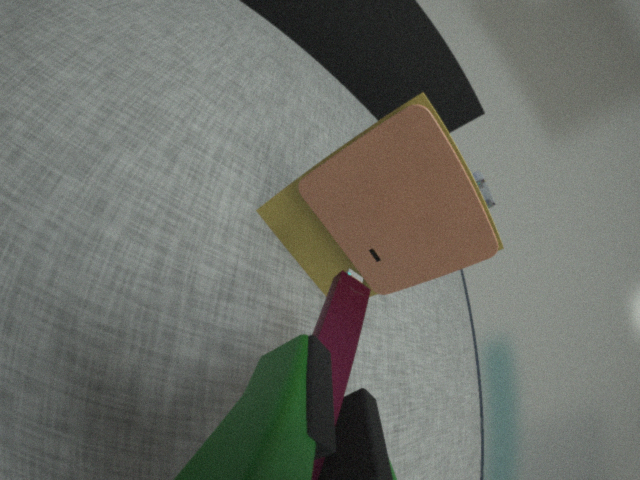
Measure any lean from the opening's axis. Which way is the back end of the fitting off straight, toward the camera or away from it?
Away from the camera, by 3°.

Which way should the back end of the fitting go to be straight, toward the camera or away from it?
Toward the camera, by 3°.

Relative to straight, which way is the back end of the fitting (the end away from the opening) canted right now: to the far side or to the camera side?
Far side

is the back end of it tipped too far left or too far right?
right

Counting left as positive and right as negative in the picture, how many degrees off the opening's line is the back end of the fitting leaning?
-6°

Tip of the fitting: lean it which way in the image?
Right

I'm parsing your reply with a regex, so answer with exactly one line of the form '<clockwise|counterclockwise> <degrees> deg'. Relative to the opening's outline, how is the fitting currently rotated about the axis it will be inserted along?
counterclockwise 17 deg

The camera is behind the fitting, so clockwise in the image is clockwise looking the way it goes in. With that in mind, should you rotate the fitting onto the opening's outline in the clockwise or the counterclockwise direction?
Rotate it in the clockwise direction.

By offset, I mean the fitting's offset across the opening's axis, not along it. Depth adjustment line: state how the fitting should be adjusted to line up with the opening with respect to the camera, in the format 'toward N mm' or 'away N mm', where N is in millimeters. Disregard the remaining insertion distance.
away 2.8 mm

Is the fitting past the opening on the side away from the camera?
No

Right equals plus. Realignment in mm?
4.9 mm

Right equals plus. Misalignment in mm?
-4.9 mm

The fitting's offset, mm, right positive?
-4.9 mm

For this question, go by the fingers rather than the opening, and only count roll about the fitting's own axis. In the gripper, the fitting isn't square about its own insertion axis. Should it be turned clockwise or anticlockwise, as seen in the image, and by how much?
clockwise, 17°
